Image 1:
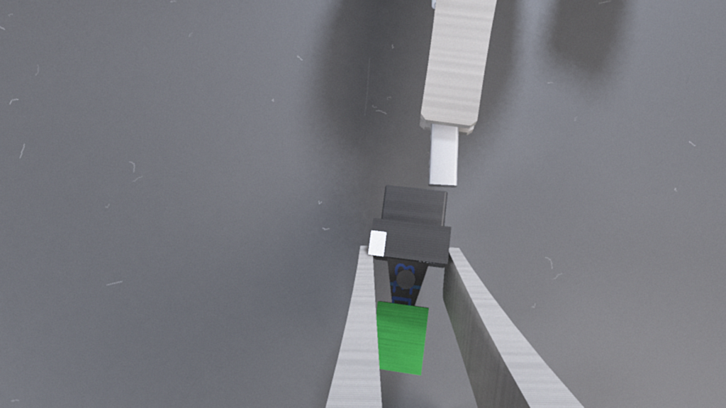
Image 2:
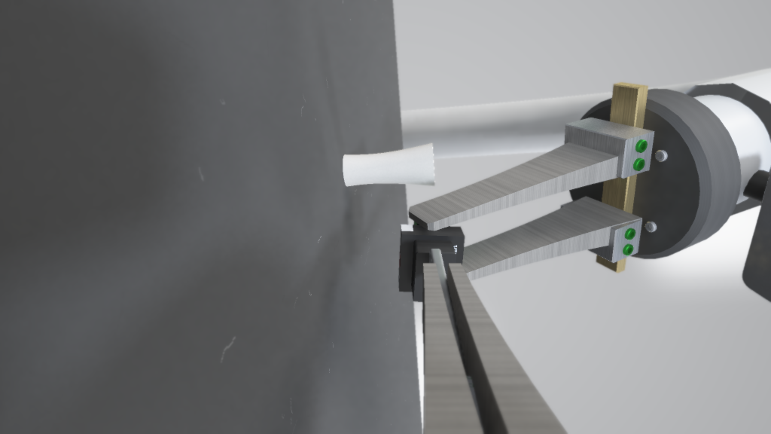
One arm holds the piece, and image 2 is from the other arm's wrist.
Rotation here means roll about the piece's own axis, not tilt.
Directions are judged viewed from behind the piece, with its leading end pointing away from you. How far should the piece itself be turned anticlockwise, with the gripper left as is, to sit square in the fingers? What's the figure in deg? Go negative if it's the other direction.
-7
